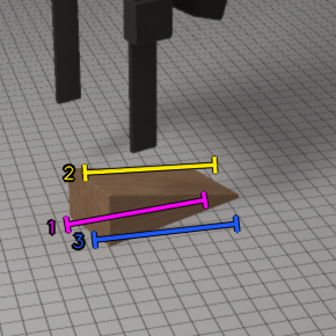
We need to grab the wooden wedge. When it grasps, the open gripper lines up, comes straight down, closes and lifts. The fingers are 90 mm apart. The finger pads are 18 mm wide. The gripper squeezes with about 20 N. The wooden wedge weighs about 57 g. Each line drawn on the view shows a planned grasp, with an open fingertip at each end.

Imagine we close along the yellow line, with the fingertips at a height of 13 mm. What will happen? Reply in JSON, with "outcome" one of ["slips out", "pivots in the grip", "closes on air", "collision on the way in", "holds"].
{"outcome": "slips out"}
